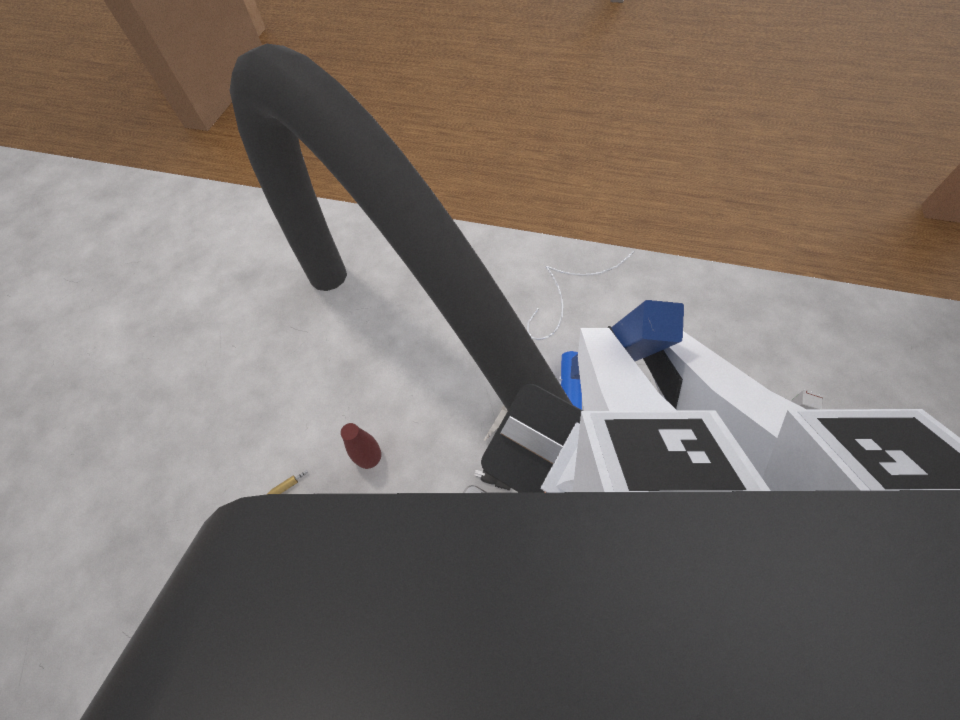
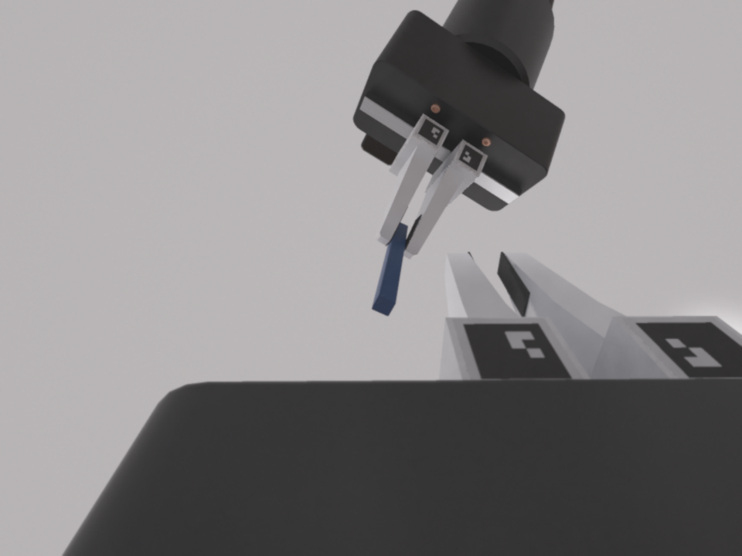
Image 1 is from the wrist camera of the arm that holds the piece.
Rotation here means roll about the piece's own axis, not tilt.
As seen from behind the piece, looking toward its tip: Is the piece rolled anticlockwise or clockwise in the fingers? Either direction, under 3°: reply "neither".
Clockwise
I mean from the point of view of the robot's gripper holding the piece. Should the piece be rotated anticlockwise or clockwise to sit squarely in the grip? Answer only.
Anticlockwise
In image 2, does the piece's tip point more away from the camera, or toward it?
Toward
